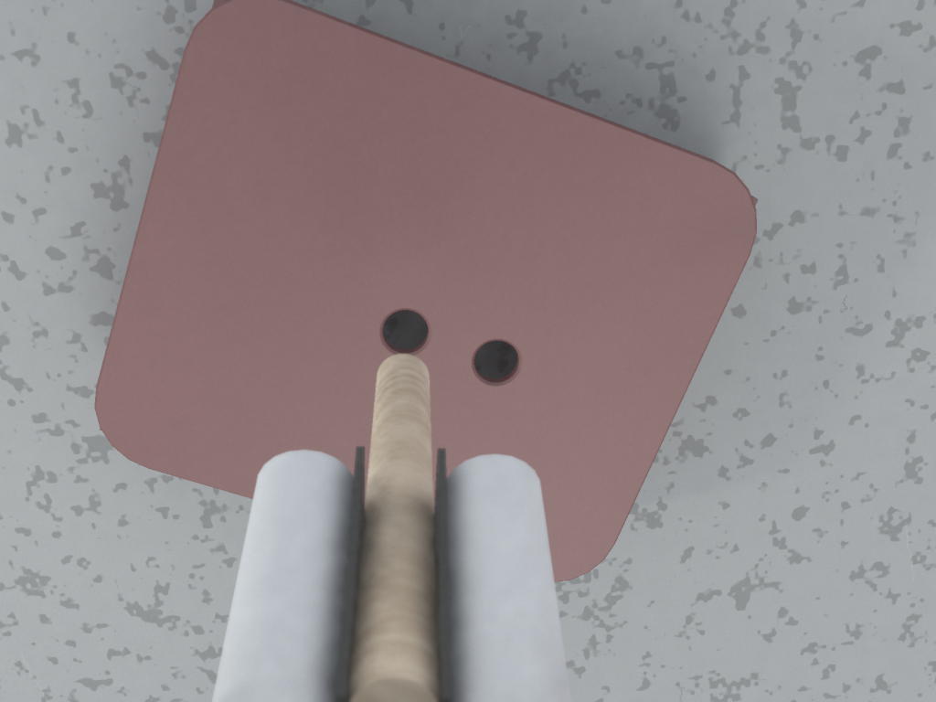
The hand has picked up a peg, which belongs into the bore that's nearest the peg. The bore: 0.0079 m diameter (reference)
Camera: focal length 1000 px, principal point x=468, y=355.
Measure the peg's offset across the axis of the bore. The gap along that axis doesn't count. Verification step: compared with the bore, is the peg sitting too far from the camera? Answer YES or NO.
NO
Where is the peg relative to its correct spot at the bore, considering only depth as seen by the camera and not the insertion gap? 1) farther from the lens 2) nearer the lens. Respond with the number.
2
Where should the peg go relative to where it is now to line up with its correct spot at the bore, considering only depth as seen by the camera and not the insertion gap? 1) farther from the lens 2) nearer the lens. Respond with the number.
1
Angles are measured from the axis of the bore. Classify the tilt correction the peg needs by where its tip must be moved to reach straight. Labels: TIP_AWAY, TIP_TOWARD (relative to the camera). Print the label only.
TIP_AWAY
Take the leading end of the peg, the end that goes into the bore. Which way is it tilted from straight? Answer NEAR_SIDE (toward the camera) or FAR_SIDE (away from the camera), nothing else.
NEAR_SIDE
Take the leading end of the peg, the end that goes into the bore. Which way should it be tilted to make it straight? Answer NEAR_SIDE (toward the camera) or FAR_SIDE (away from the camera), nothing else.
FAR_SIDE
